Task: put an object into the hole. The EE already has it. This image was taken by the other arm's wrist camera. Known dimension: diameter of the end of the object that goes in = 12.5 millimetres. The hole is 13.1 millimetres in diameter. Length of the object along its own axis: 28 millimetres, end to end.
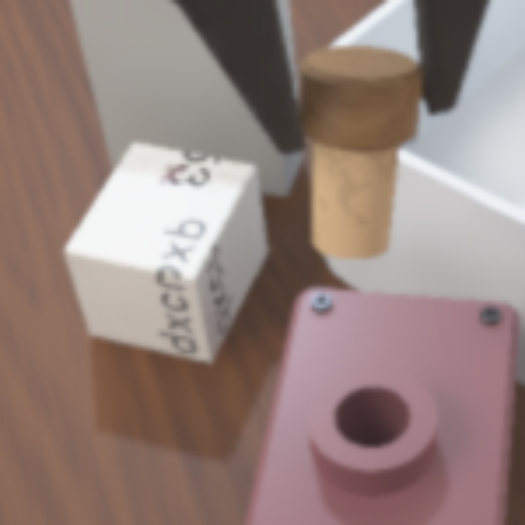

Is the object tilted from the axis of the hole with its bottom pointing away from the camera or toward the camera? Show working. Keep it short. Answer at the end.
Bottom at (351, 243)
20 mm back along its center line: (358, 116)
If it were straight, that would be at (345, 141)
The difference has a component of 31.8 px away from the camera
At about 4.62 px/mm, that's 31.8 / 4.62 = 6.9 mm
Its top leans asin(6.9 / 20) = 20° that way, so its bottom points toward the camera
Answer: toward
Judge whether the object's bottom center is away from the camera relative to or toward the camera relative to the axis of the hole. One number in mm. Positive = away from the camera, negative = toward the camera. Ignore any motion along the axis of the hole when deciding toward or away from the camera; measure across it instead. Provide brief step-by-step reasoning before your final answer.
Bottom at (351, 243), hole at (372, 416)
Gap along the axis ≈ 33.2 mm
Pushed straight in, it lands at (359, 379)
Its miss has a component of 38.1 px away from the camera
Scale that way ≈ 4.61 px/mm
Offset = 38.1 / 4.61 = 8.3 mm
Answer: +8.3
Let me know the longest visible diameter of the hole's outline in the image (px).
77 px
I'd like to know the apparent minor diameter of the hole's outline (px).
61 px
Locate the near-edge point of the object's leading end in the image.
(353, 259)
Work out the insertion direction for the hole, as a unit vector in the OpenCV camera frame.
[0.06, 0.62, 0.78]
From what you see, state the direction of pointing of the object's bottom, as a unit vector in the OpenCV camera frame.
[-0.04, 0.85, 0.52]
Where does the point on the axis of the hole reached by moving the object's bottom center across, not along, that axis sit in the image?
(365, 282)
